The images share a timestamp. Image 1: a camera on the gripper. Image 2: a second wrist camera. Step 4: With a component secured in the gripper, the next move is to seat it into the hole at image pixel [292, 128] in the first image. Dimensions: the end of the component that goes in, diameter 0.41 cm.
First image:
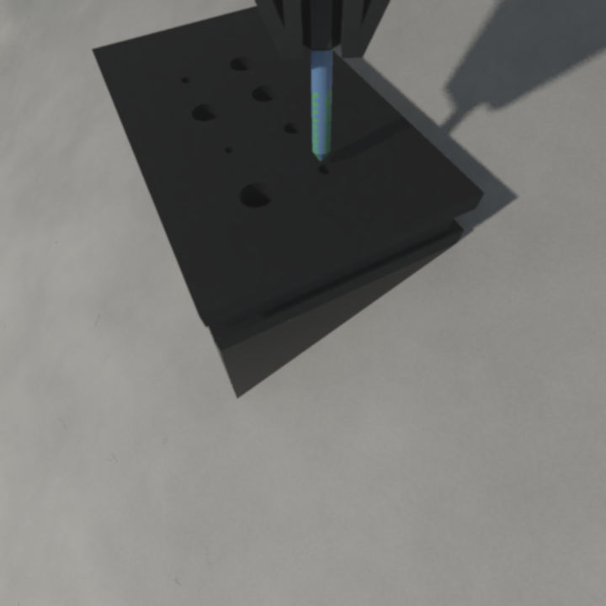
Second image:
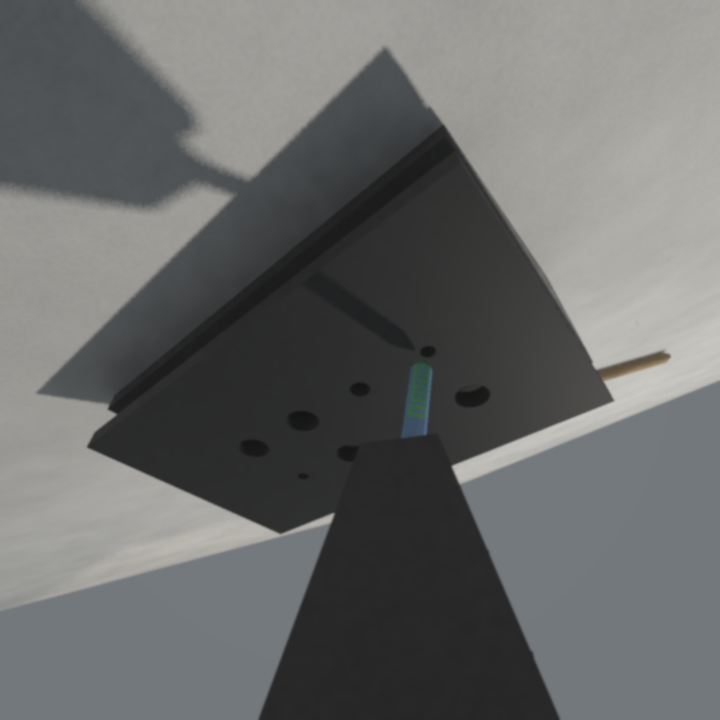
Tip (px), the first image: [321, 159]
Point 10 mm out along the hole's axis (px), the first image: [290, 89]
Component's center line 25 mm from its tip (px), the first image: [321, 30]
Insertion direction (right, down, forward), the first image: [0.03, 0.49, 0.87]
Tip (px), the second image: [422, 361]
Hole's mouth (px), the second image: [360, 389]
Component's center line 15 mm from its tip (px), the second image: [415, 423]
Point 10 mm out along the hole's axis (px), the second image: [359, 426]
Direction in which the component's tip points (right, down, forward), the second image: [0.18, -0.72, 0.67]
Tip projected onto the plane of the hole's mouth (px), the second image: [421, 355]
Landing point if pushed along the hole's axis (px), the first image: [321, 165]

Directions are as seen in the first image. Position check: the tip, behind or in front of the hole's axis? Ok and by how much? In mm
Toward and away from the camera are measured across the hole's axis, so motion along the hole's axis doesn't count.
In front, 14.5 mm

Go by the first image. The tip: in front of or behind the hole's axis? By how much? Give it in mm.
In front, 14.5 mm

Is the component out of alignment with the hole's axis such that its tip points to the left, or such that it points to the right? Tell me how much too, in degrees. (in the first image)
0 degrees

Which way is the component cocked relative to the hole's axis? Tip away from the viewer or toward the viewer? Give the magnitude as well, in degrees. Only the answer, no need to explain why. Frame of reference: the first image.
Toward, 11 degrees

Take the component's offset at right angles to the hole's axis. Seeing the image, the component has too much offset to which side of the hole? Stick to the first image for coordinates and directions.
The right
